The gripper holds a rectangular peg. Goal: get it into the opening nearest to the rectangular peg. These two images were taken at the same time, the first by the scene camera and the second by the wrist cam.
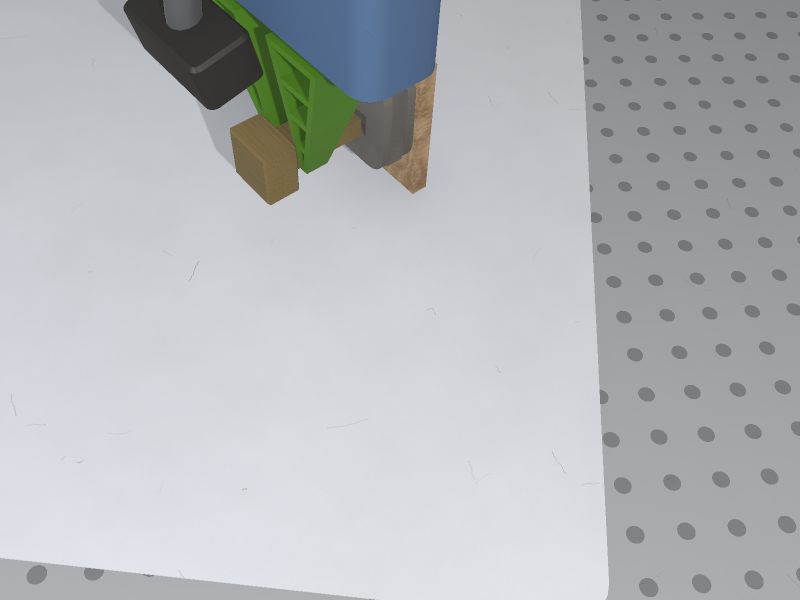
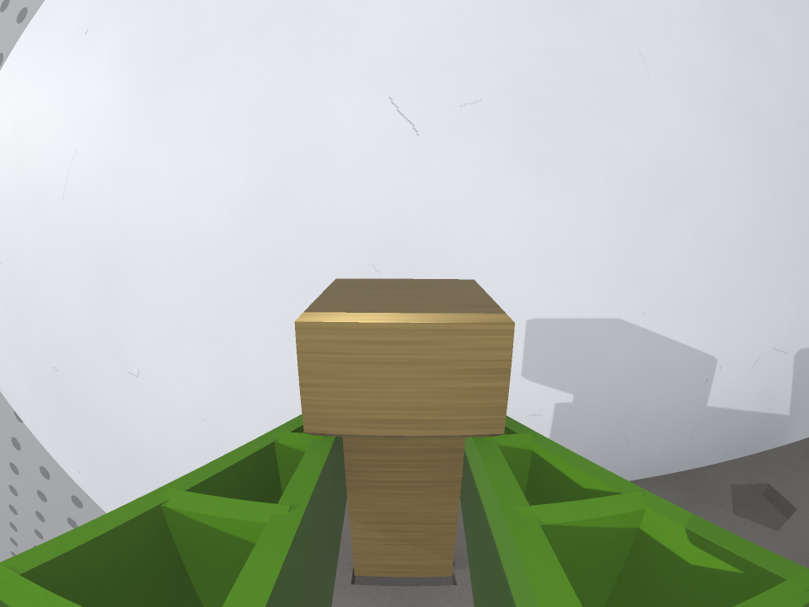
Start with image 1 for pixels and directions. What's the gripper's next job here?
It's lined up and straight, so slide it straight in.
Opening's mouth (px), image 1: (351, 114)
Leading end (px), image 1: (348, 116)
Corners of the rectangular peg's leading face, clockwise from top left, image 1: (335, 97), (360, 119), (360, 135), (335, 113)
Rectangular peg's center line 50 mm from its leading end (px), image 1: (265, 159)
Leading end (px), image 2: (403, 559)
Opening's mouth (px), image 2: (404, 565)
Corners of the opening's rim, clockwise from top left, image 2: (356, 544), (451, 544), (456, 585), (350, 584)
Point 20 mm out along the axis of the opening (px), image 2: (404, 500)
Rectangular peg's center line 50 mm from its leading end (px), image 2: (404, 347)
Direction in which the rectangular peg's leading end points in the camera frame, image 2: [-0.01, 0.98, 0.22]
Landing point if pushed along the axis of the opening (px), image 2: (403, 565)
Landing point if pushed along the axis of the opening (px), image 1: (351, 114)
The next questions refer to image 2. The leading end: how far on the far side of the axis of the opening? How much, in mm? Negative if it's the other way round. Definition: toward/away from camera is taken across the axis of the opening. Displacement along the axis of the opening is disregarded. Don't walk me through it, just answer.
-0.3
